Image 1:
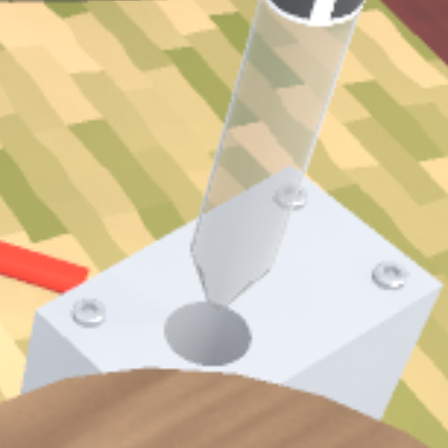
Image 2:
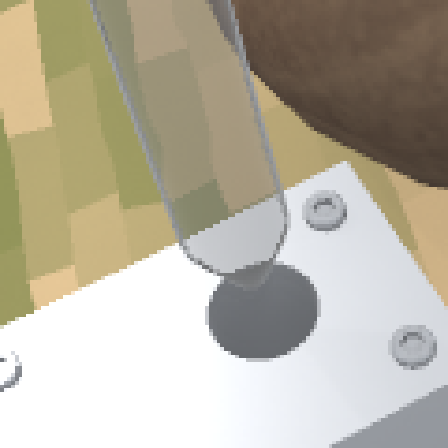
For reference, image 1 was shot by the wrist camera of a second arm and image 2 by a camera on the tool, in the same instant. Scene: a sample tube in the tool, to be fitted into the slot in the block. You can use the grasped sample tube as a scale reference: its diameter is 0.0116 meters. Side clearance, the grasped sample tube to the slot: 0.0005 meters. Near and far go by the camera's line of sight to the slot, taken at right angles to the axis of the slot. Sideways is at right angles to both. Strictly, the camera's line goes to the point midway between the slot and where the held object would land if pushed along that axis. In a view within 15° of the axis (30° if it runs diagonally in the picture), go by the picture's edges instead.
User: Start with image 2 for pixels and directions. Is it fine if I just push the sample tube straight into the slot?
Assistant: Yes. It's lined up and straight, so slide it straight in.
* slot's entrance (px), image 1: (207, 333)
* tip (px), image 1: (217, 302)
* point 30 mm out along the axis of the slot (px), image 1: (254, 183)
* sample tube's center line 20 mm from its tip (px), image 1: (248, 201)
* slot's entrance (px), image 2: (263, 310)
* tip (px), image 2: (251, 278)
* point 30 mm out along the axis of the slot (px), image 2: (207, 149)
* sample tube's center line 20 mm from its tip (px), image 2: (214, 168)
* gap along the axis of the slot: 6.8 mm
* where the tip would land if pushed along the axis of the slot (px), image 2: (262, 310)
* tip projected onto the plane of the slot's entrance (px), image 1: (207, 333)
